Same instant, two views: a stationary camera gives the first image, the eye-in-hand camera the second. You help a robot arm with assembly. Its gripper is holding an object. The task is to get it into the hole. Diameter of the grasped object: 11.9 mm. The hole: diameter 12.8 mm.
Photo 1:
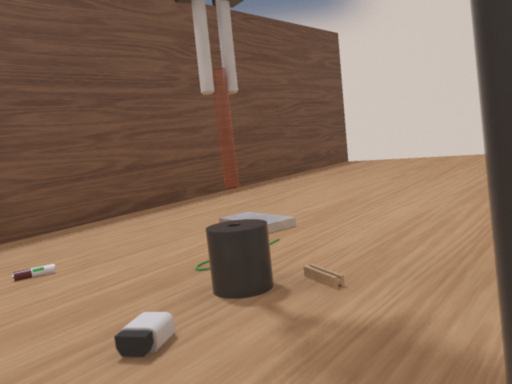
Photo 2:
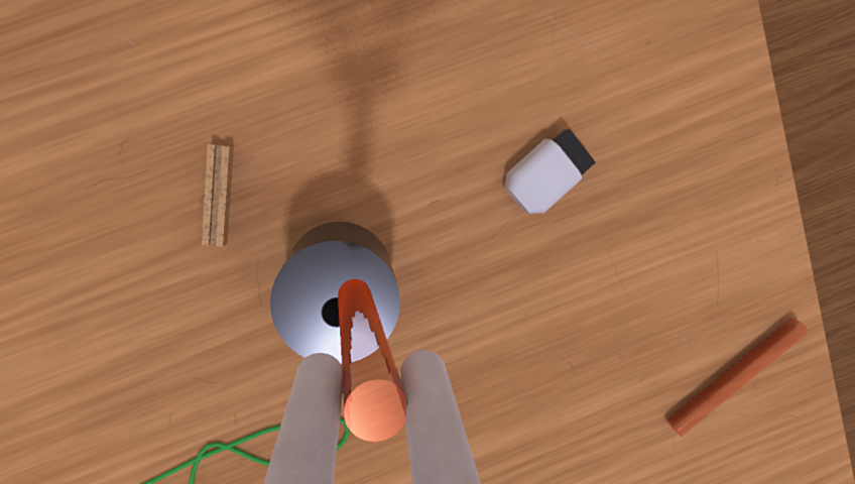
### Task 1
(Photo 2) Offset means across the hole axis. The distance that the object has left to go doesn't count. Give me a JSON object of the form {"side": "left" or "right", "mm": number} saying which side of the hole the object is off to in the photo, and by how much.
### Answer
{"side": "right", "mm": 6.3}
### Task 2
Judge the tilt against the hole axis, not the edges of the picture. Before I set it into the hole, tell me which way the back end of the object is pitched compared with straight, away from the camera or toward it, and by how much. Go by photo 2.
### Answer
Toward the camera by 3°
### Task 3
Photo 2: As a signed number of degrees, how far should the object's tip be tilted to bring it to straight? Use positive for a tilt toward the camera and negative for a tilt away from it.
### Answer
+3°
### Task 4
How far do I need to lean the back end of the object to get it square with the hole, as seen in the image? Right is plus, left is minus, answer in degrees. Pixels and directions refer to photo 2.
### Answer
-2°
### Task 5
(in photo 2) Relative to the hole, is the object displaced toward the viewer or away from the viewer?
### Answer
Toward the viewer
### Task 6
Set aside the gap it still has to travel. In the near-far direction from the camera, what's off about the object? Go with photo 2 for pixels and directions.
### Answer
It's too near the camera.
